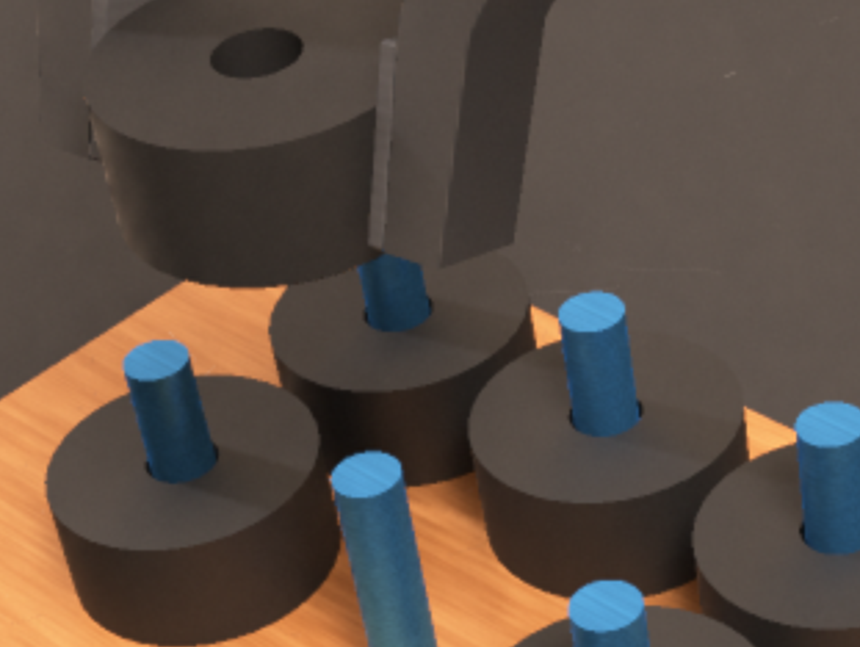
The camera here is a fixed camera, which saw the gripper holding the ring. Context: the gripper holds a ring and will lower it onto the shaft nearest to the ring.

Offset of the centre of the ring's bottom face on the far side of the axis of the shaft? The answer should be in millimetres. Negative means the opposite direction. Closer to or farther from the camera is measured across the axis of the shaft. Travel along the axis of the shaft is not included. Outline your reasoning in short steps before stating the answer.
Lower end at [286, 189], shaft at [366, 474]
Gap along the axis ≈ 57.8 mm
Pushed straight on, it lands at [359, 520]
Its miss has a component of 43.8 px to the near side
Scale that way ≈ 4.27 px/mm
Offset = 43.8 / 4.27 = 10.3 mm
So: -10.3
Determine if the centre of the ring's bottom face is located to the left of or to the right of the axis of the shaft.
left
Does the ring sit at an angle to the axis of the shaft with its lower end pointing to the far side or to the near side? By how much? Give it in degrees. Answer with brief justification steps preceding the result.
Lower end at [286, 189]
20 mm back along its center line: [258, 59]
If it were straight, that would be at [258, 59]
The difference has a component of 0.2 px to the near side
At about 3.97 px/mm, that's 0.2 / 3.97 = 0.1 mm
Its tail end leans asin(0.1 / 20) = 0° that way
So: 0°
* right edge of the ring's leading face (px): [452, 156]
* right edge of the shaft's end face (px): [401, 467]
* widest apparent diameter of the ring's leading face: 340 px
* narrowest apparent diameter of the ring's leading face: 184 px
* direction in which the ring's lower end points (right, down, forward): [0.10, 0.76, 0.64]
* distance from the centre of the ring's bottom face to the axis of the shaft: 10.5 mm
